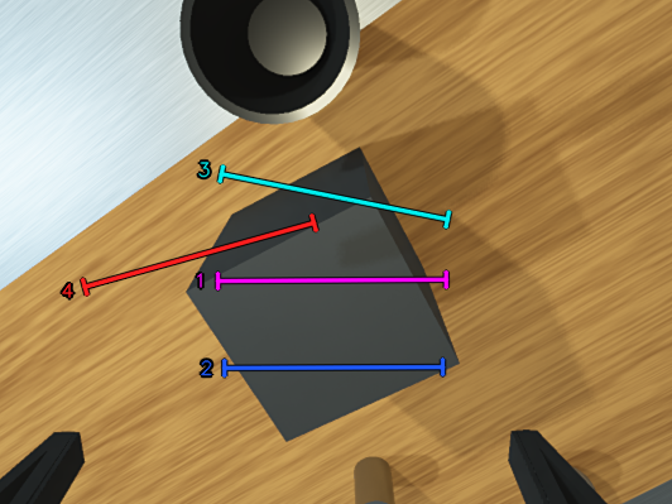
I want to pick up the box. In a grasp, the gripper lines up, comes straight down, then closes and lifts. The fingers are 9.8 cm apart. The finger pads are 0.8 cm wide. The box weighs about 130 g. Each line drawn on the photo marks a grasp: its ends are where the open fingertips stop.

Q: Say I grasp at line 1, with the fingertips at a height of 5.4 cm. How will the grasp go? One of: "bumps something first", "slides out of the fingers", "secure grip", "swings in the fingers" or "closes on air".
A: secure grip
